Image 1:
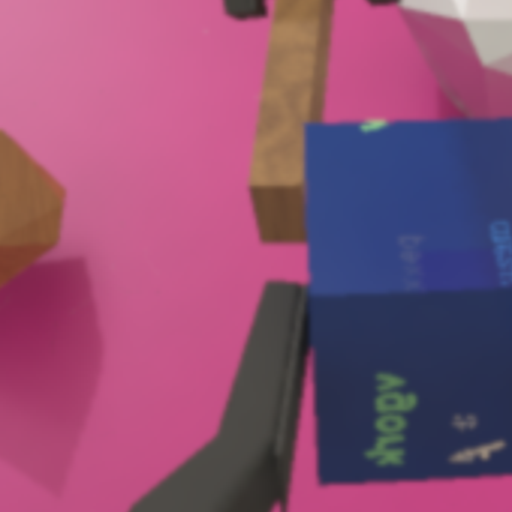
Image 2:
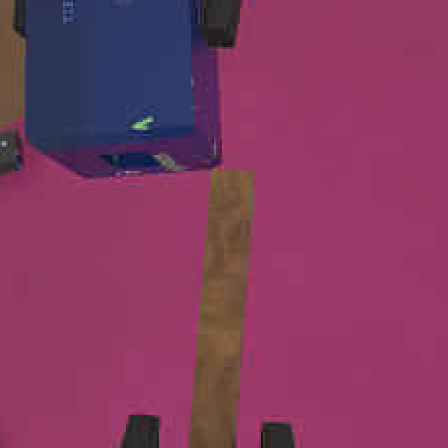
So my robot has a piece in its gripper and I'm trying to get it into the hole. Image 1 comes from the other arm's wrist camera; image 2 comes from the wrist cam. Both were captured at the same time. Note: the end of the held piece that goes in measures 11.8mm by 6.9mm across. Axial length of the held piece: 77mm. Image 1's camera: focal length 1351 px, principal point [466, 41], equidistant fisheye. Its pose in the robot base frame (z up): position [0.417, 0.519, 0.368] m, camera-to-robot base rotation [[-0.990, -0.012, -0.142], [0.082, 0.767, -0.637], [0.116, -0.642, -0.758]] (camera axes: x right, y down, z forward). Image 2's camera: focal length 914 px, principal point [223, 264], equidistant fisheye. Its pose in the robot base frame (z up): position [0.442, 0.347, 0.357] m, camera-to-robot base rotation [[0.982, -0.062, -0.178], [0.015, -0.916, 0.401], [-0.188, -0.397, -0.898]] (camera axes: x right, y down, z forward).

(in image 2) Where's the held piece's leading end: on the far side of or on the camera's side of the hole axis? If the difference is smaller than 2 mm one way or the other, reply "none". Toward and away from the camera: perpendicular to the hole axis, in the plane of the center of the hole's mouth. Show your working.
Image 2: leading end at [233, 181], hole at [131, 160]
Image 1: leading end at [280, 215], hole at [417, 210]
Let g be the gap along the axis, d the offset away from image 2's camera, and s the offset to the right in image 2
s ≈ 17.6 mm
In image 2 it looks 4.2 mm out along the axis: 0.98 g + 0.21 d - 0.01 s = 4.2
In image 1 it looks 1.7 mm out along the axis: 0.63 g - 0.78 d - 0.04 s = 1.7
Solving: g = 4.4 mm, d = 0.4 mm
Answer: none
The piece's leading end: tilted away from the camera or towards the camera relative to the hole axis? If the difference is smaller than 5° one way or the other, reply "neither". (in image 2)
away
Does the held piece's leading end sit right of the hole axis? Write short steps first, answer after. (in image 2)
Leading end at [233, 181], hole at [131, 160]
Gap along the axis ≈ 4.4 mm
Pushed straight in, it lands at [232, 156]
Its miss has a component of 101.2 px right
Scale that way ≈ 5.73 px/mm
Offset = 101.2 / 5.73 = 17.7 mm
Answer: yes
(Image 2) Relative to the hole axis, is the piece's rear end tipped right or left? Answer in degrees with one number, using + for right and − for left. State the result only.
-7
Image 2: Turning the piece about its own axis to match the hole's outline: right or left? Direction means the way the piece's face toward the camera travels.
left
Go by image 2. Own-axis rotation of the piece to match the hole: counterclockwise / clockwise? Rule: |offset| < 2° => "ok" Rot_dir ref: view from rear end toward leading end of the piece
counterclockwise
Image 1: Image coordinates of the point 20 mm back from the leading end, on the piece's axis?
[293, 107]
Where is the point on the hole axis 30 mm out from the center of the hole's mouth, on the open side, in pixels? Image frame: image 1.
[399, 81]
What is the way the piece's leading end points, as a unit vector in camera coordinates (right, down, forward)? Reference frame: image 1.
[0.01, 0.67, -0.75]
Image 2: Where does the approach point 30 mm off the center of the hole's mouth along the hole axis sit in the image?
[137, 333]
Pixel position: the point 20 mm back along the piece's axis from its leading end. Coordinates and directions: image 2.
[224, 293]
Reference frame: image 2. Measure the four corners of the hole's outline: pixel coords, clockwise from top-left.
[97, 154], [146, 150], [163, 165], [117, 169]
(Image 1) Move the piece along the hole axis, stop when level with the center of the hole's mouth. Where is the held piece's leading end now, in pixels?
[280, 236]
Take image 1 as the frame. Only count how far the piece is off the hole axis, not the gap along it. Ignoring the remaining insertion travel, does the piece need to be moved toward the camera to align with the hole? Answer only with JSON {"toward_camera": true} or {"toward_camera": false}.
{"toward_camera": true}
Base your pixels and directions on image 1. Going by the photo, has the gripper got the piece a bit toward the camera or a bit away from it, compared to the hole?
A bit away from the camera, 2.8 mm.
